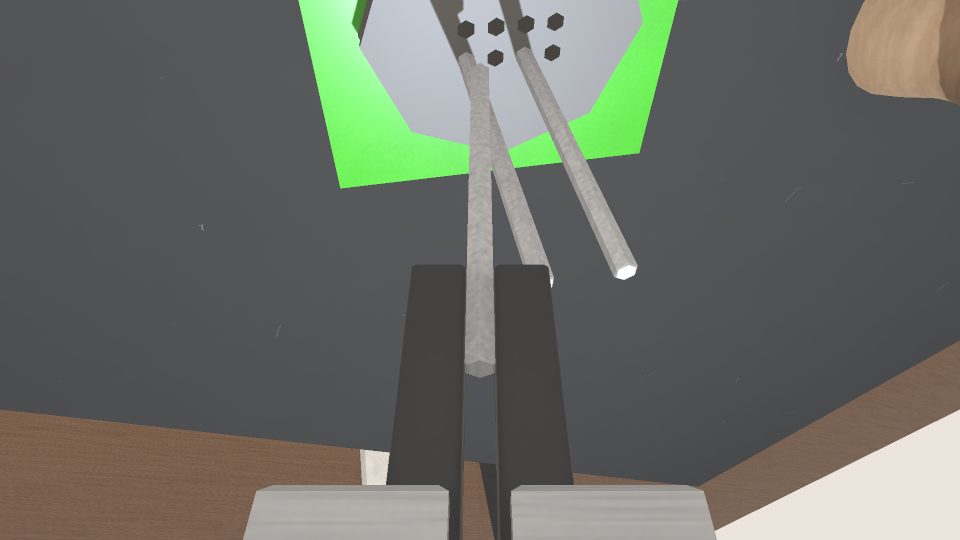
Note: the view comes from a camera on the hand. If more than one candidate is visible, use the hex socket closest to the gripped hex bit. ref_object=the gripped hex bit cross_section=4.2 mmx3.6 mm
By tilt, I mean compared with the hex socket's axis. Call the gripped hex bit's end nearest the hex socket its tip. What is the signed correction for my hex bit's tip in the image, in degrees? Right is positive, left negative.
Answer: -9.2°
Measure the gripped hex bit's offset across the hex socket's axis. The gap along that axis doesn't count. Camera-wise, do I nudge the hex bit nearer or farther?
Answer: nearer
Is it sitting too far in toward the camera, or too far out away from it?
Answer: Too far out away from it
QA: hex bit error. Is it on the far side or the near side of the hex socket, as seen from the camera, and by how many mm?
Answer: Far side, 0.8 mm
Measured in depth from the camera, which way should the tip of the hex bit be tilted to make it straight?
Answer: Toward the camera
